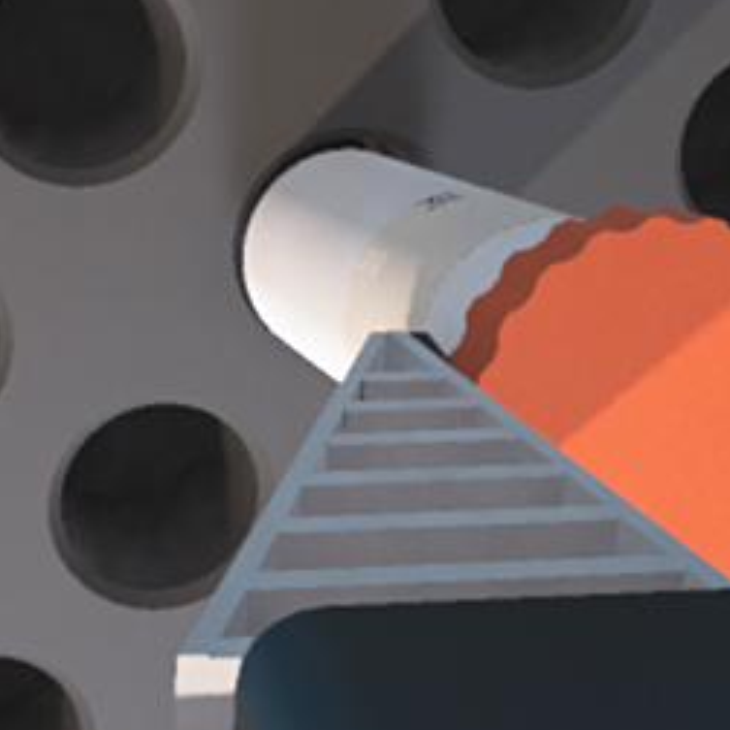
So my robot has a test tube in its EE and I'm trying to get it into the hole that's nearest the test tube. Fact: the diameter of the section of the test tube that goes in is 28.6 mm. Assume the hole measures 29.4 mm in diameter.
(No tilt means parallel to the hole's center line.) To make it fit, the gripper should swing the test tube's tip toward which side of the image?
Right
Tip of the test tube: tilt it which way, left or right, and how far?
3° to the right
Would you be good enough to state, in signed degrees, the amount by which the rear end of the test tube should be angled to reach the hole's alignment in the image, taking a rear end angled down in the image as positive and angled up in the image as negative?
+5°
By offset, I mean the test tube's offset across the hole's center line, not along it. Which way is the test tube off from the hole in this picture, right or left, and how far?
Left, 2.4 mm
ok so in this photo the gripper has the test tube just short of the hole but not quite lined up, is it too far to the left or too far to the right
too far to the left
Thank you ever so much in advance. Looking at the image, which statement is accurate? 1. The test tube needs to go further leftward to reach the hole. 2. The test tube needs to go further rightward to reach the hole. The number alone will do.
2
